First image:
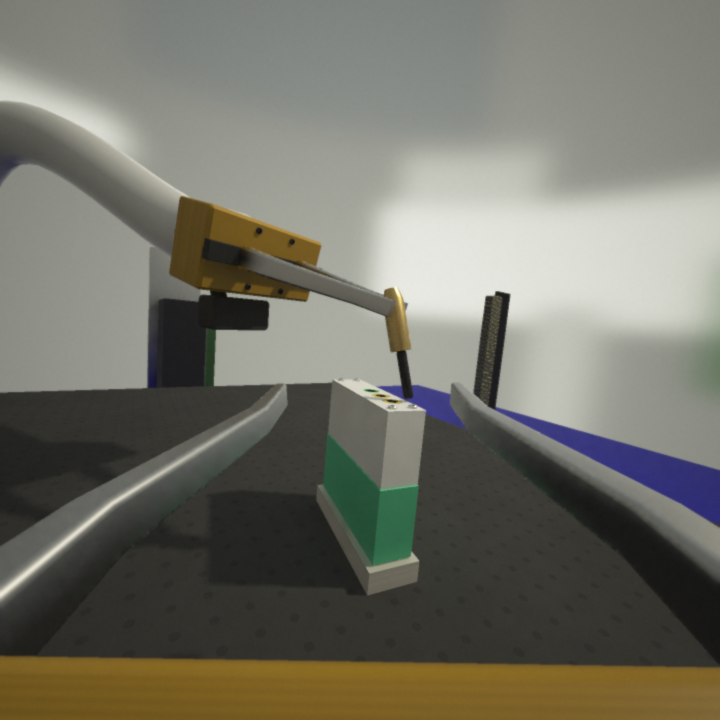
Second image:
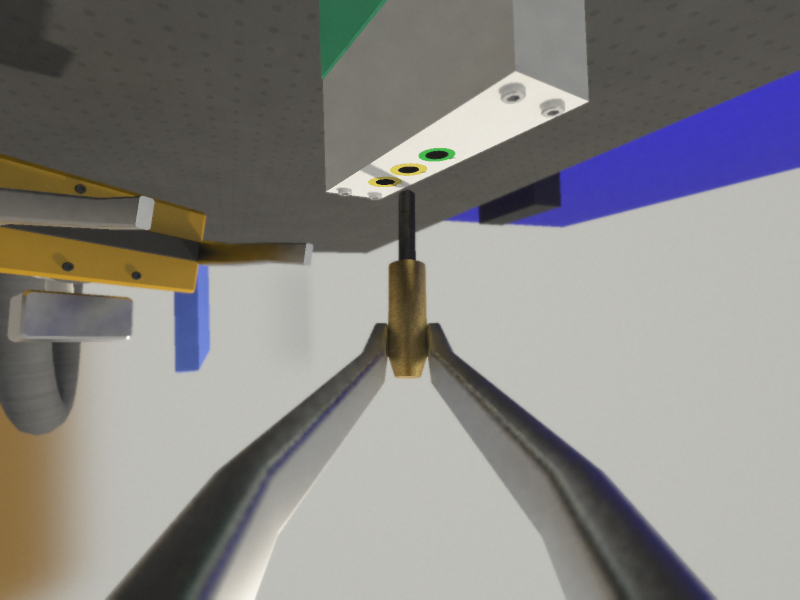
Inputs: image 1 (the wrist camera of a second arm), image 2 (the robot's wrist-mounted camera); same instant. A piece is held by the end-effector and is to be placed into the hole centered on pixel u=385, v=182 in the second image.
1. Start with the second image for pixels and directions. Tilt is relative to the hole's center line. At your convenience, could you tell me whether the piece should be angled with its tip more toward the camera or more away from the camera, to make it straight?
Toward
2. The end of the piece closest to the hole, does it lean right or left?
It leans right.
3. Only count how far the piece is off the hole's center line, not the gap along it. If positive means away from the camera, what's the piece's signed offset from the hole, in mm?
+7.2 mm
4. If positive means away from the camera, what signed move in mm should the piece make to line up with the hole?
-7.2 mm
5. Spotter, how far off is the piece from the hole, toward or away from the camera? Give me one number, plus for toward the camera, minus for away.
-7.2 mm
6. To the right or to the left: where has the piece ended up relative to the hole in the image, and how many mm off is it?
To the right, 7.8 mm
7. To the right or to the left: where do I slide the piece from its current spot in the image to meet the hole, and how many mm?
To the left, 7.8 mm
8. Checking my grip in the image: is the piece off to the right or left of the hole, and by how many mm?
Right, 7.8 mm
